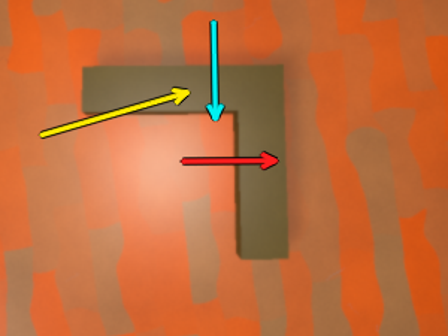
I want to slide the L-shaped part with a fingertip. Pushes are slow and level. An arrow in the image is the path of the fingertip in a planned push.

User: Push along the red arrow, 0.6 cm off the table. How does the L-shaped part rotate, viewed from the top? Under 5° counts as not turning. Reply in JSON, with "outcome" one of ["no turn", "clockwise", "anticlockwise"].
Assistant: {"outcome": "anticlockwise"}
